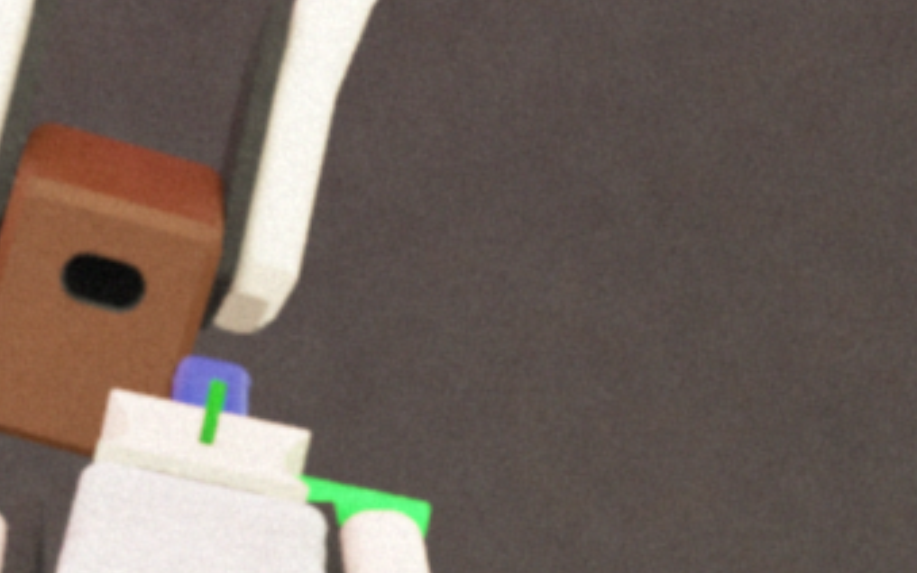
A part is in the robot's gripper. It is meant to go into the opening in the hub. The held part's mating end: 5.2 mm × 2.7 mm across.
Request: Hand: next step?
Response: Roll the part 4.3 degrees clockwise, as seen from its rear end. Move the part 0.0085 m left and 0.0017 m towards the camera. Then guide it straight in.

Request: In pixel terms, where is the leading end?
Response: [212, 378]

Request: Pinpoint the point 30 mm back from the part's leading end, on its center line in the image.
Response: [191, 530]

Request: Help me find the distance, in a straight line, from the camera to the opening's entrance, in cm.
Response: 20.9 cm

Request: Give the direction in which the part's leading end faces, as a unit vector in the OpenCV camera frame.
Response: [0.08, -0.23, 0.97]

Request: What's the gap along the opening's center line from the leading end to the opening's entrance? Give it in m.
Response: 0.0143 m

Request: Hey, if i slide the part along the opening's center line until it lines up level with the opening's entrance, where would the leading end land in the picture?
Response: [214, 314]
